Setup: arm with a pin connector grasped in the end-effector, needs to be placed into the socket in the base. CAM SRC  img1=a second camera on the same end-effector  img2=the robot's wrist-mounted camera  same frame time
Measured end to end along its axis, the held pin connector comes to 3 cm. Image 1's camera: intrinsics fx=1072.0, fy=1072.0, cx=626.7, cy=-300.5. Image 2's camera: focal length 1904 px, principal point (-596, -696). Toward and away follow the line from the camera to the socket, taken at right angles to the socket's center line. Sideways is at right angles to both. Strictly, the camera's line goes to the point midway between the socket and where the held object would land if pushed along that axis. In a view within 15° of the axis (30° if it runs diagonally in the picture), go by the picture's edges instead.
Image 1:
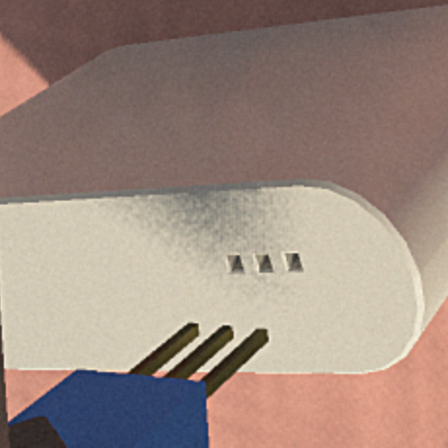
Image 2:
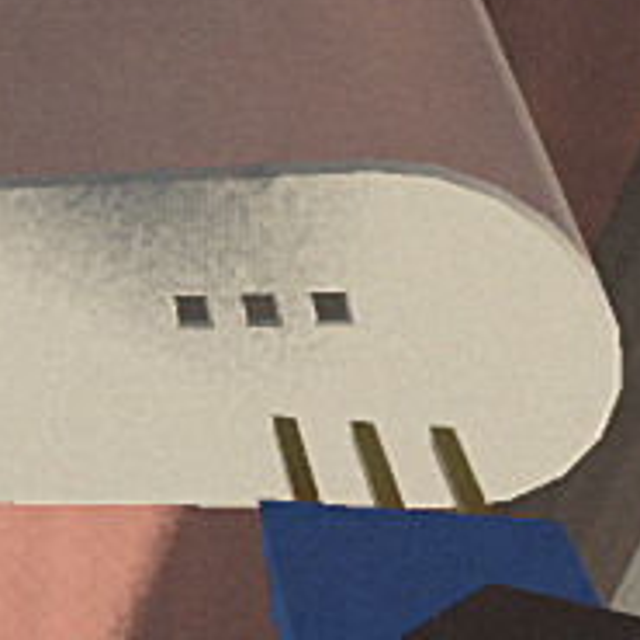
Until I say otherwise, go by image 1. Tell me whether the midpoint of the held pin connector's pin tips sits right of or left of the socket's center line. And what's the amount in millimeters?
1.4 mm right
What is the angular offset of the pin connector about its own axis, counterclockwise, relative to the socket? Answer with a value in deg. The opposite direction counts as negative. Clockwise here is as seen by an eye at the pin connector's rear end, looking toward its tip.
-7
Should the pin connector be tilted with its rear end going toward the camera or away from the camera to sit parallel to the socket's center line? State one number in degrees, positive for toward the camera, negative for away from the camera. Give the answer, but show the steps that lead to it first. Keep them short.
If it were straight, the pin connector would be seen about 54° from end-on
It's seen about 45° from end-on
Its rear end leans 54 - 45 = 9° toward the camera, so its tip points away from the camera
=> -9
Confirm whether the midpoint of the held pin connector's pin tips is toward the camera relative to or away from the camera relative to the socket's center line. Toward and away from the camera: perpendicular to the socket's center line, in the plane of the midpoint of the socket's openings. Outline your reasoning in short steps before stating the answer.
Image 1: tip at (228, 331), socket at (262, 263)
Image 2: tip at (362, 432), socket at (260, 309)
Let g be the gap along the axis, d the offset away from image 1's camera, and s the offset to the right in image 1
s ≈ 1.4 mm
In image 1 it looks 3.9 mm out along the axis: 0.78 g + 0.63 d - 0.01 s = 3.9
In image 2 it looks 2.7 mm across the axis (right is positive): -0.79 d + 0.61 s = 2.7
Solving: g = 6.9 mm, d = -2.3 mm
=> toward
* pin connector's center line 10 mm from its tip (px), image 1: (109, 435)
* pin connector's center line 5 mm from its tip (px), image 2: (393, 517)
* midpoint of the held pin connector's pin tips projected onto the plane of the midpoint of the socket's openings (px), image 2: (335, 304)
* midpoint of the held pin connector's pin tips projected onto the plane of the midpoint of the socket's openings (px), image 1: (293, 260)
